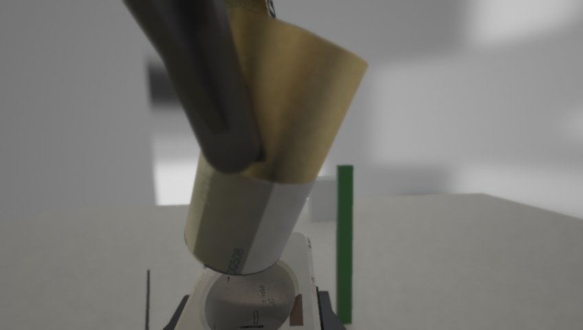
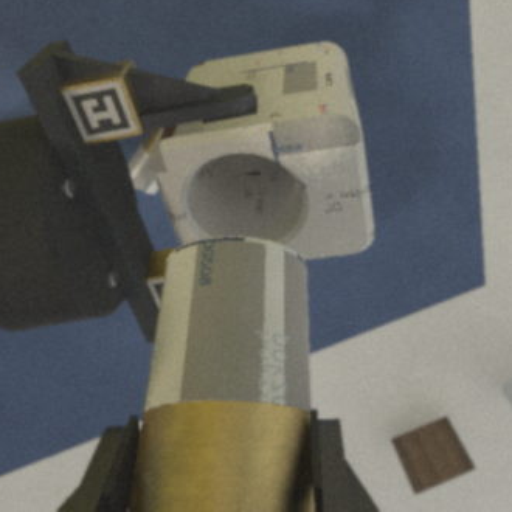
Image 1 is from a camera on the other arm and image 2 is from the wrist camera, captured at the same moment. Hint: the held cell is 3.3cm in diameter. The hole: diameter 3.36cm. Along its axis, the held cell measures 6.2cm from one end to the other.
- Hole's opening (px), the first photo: [250, 291]
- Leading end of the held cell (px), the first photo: [237, 233]
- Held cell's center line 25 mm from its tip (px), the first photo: [258, 170]
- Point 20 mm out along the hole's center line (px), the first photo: [244, 250]
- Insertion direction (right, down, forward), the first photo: [0.03, 0.92, 0.38]
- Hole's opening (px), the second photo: [244, 206]
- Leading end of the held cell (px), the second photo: [237, 267]
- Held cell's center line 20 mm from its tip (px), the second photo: [231, 356]
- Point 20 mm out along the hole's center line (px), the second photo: [236, 255]
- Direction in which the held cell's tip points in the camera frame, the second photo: [0.00, -0.79, 0.62]
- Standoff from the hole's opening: 26.3 mm
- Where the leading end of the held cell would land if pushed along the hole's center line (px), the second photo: [247, 200]
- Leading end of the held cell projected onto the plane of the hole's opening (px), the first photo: [246, 288]
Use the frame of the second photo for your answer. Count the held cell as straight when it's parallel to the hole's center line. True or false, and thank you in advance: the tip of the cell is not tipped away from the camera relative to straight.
True
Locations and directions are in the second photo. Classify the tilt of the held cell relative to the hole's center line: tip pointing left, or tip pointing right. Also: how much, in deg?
5° left
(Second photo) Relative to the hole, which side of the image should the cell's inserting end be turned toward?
Right
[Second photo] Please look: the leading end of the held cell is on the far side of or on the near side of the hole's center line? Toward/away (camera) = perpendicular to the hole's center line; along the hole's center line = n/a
Near side
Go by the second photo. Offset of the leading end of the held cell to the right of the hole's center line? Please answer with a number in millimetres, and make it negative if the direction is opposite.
0.5
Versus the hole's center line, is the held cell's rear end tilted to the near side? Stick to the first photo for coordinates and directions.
Yes
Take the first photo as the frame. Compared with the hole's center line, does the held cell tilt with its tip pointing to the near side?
No
